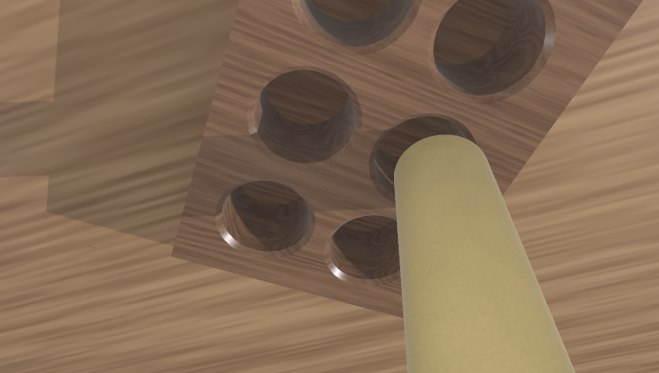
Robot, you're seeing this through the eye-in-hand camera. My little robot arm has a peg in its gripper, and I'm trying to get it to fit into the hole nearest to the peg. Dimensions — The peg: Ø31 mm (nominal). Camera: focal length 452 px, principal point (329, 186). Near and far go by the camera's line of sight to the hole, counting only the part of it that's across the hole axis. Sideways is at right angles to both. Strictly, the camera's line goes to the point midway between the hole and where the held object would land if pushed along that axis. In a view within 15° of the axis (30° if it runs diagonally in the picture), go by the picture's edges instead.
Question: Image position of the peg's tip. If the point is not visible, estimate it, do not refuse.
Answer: (440, 172)

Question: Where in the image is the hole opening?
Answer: (422, 163)

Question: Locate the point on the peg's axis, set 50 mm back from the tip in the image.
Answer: (465, 281)

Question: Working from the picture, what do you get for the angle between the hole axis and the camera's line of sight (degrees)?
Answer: 32.3 degrees

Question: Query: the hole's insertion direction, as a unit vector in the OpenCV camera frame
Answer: [-0.01, -0.54, 0.84]

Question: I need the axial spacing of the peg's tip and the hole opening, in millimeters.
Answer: 2.4 mm

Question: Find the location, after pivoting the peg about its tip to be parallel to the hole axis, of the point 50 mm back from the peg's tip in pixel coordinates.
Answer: (484, 279)

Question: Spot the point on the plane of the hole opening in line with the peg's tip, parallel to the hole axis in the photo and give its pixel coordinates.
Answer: (438, 169)

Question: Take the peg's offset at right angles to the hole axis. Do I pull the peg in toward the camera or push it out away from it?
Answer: Pull it in toward the camera, 4.6 mm.

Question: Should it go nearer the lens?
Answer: Yes

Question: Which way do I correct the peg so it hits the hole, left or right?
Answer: left

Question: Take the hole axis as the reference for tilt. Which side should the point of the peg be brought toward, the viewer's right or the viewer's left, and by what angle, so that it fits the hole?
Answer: The viewer's left, 5.1°
